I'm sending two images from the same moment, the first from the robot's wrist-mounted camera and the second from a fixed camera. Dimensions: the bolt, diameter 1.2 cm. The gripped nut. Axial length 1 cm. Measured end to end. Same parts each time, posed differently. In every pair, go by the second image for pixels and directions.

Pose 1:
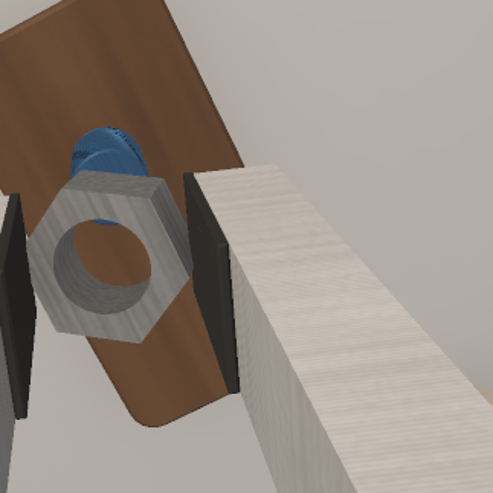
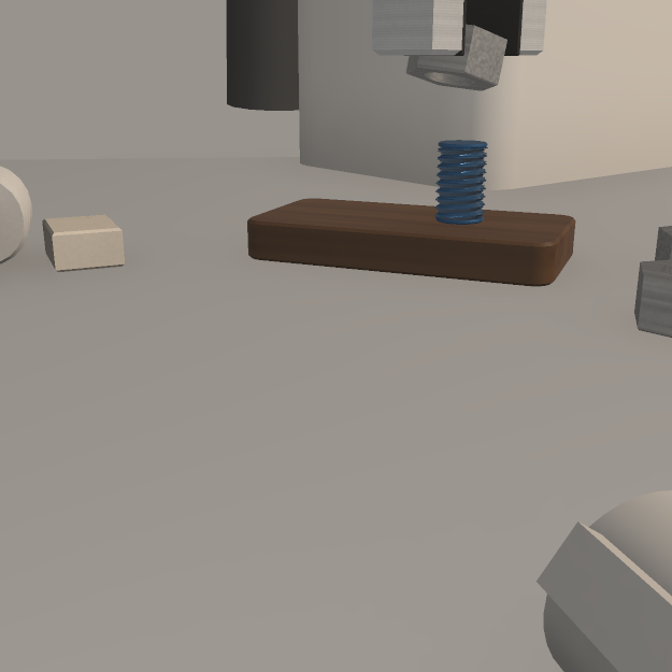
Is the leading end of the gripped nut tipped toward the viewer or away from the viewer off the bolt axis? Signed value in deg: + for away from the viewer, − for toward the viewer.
-12

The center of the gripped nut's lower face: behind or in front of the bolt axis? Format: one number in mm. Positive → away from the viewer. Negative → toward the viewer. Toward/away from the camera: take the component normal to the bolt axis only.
+2

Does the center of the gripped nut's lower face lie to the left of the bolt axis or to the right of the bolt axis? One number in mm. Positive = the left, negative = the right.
+3

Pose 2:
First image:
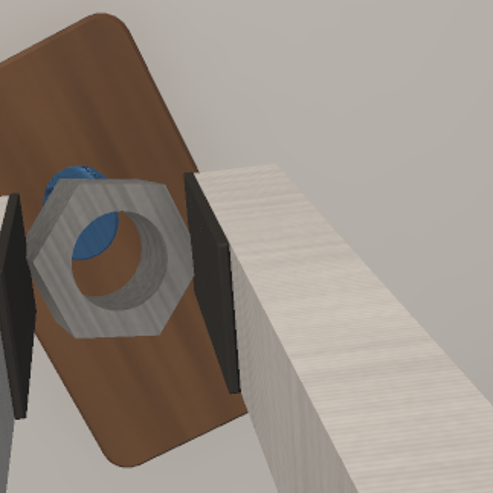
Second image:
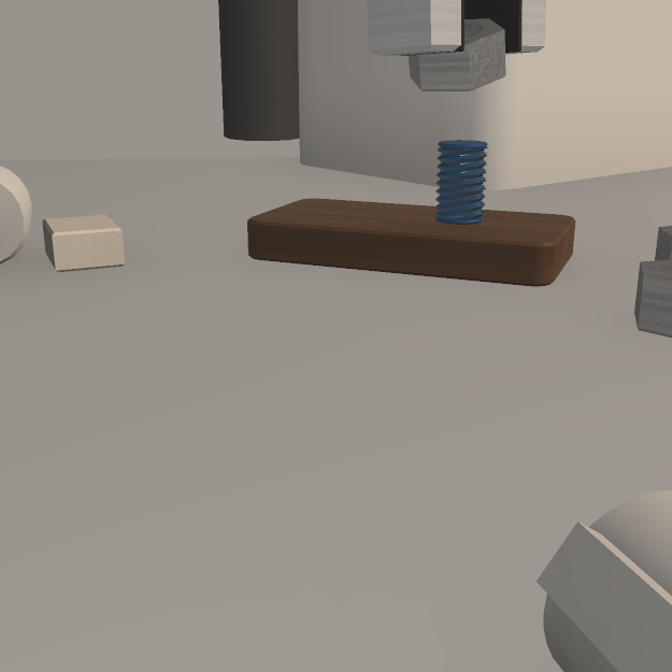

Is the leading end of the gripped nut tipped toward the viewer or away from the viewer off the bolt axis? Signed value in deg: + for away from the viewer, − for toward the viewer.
+16

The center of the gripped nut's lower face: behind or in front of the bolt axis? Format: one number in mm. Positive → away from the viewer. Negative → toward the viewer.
-2

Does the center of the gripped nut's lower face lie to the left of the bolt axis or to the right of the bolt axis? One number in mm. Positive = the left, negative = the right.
+2

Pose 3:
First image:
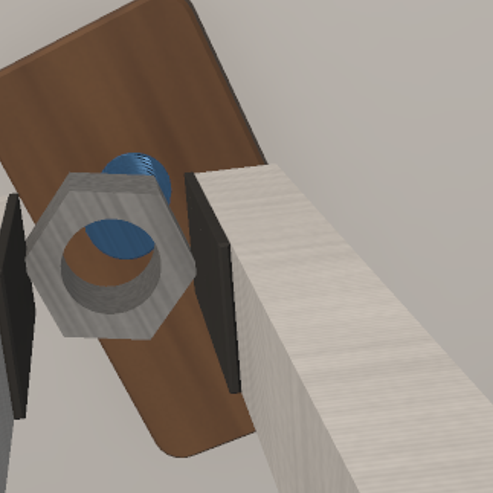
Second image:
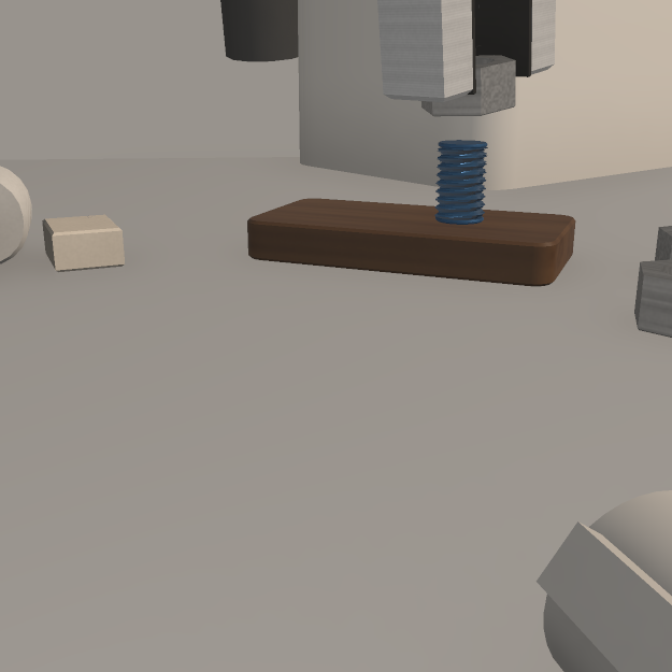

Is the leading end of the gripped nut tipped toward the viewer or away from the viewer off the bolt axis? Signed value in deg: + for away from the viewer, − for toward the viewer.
+7

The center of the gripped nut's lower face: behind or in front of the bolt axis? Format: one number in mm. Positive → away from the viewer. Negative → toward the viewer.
+1

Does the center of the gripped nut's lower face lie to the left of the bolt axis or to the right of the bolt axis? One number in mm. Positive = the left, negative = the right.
-1

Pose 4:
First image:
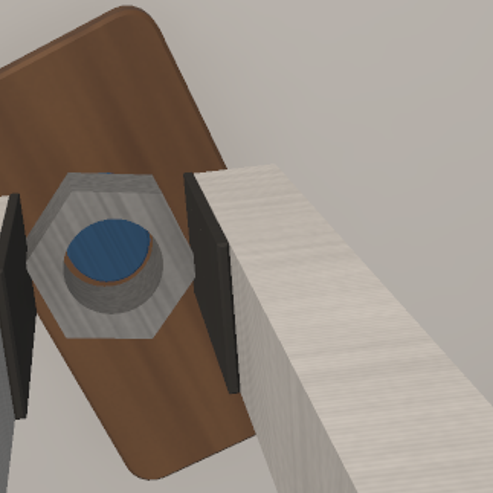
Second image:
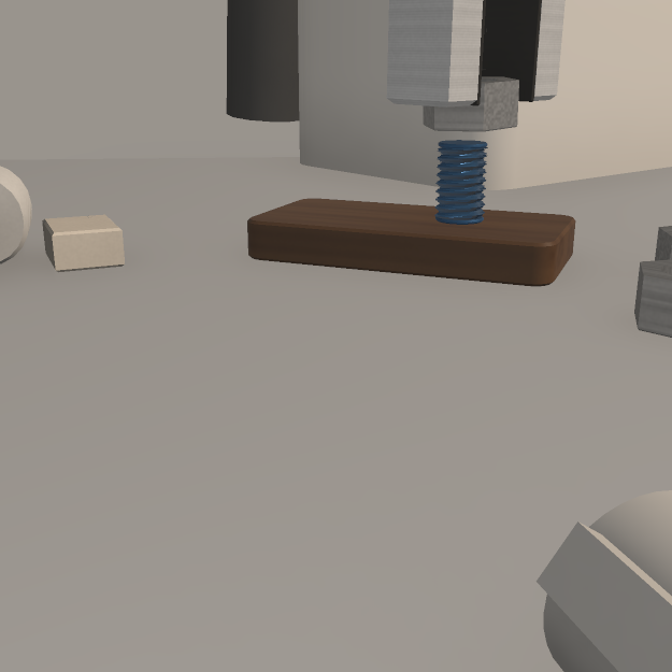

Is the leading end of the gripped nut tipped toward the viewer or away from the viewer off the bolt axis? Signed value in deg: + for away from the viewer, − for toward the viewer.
+2

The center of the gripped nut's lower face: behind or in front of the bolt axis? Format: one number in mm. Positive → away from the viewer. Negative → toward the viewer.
-1

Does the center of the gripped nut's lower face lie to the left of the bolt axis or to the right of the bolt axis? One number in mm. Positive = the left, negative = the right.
-1
